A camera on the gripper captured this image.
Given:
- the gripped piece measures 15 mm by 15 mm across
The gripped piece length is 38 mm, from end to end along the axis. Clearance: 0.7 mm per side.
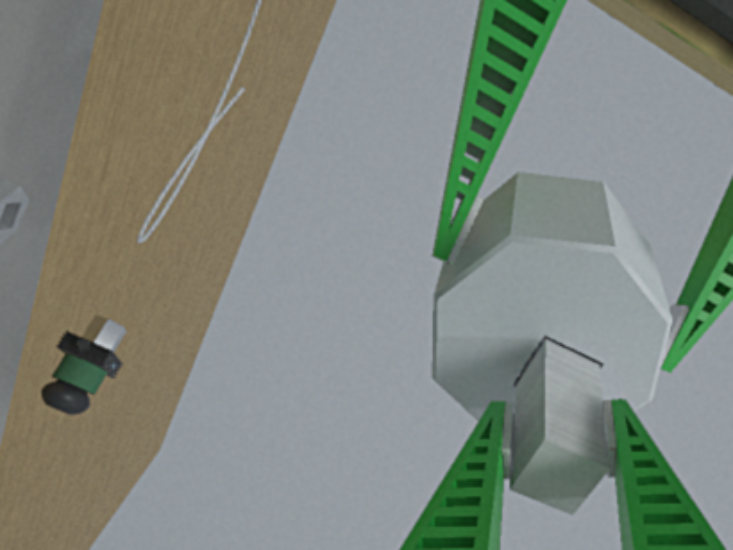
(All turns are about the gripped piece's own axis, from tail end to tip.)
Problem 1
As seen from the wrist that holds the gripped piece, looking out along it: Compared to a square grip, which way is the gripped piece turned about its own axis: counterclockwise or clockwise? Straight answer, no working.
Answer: Clockwise

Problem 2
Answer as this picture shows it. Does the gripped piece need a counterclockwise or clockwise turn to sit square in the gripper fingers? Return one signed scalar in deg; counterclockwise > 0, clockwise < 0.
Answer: 30

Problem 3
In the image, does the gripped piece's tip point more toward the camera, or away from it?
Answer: Away
